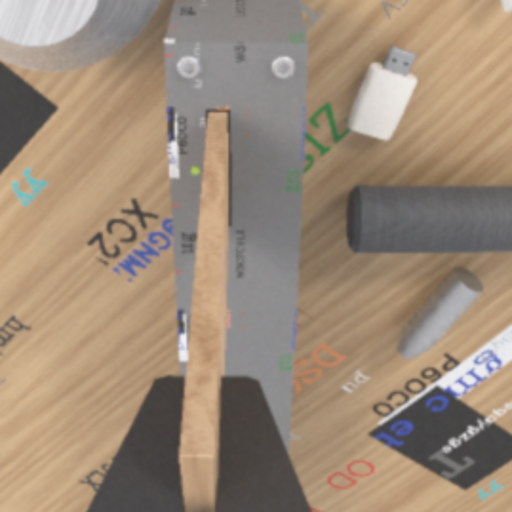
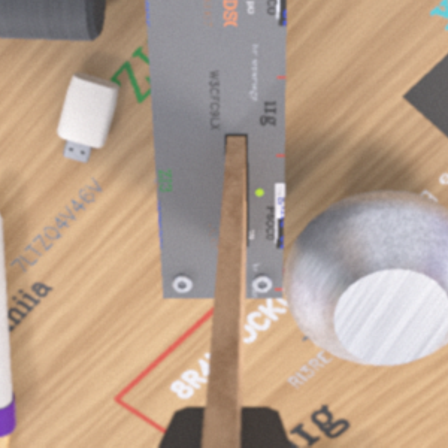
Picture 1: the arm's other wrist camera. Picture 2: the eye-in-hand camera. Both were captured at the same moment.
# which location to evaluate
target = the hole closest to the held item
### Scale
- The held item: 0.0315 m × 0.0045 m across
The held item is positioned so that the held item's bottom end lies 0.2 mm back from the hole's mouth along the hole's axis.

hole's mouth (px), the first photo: x=218, y=170
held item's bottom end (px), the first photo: x=218, y=170
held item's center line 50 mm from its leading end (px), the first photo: x=211, y=305
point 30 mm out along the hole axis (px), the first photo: x=215, y=243
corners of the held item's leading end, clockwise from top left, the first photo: x=208, y=111, x=227, y=111, x=228, y=224, x=210, y=224
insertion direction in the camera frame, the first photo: [0.00, -0.38, 0.92]
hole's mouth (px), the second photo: x=237, y=191
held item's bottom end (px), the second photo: x=237, y=192
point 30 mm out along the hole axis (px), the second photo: x=233, y=262
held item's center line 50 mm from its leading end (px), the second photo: x=231, y=324
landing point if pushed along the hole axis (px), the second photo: x=237, y=192
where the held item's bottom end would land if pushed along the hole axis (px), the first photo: x=218, y=170
